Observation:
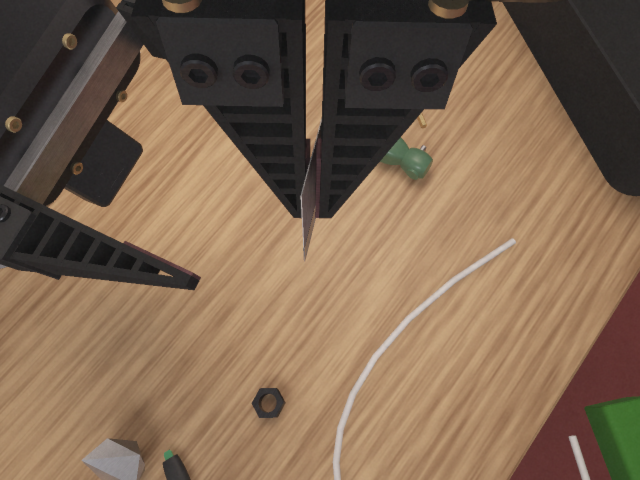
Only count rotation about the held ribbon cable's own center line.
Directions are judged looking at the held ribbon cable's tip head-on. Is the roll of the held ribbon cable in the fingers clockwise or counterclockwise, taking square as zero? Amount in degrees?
12° counterclockwise

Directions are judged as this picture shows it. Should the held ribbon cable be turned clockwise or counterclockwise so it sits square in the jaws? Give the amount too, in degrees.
12° counterclockwise

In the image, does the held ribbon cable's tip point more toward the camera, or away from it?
Away

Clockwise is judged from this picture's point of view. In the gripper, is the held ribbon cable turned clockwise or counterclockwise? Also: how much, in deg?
12° clockwise

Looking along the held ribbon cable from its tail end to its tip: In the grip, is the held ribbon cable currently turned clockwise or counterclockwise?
Clockwise
